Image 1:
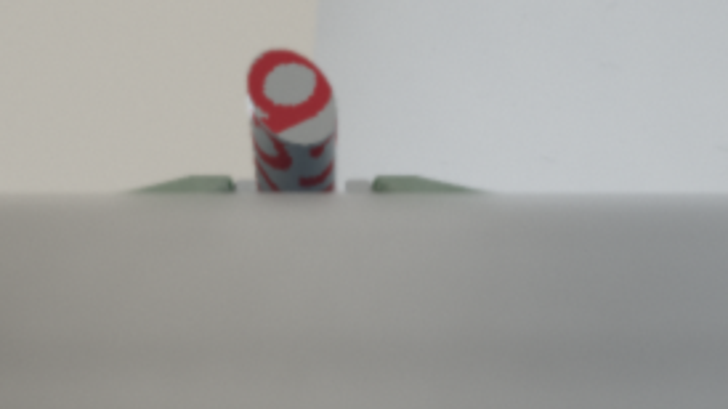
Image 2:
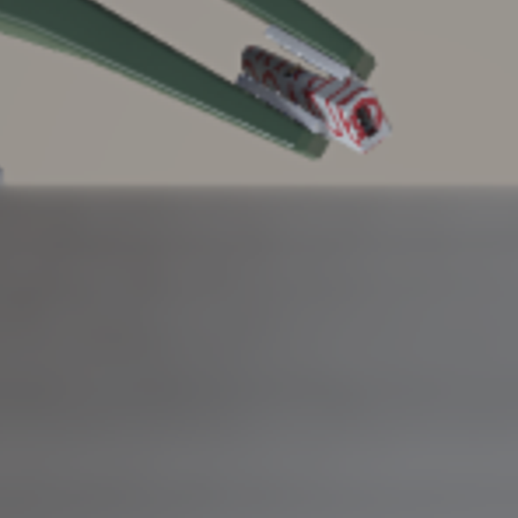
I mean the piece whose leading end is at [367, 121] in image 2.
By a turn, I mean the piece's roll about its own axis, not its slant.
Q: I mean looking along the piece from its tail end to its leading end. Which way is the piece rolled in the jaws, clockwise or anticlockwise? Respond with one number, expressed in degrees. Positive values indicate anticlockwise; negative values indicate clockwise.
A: 27
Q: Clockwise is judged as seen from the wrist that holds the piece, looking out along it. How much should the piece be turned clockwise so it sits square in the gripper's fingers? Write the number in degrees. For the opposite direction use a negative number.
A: 27
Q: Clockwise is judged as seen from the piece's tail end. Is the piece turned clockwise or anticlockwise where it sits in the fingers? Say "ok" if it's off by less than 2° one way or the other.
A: anticlockwise
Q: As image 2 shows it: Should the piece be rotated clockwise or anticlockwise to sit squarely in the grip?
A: anticlockwise
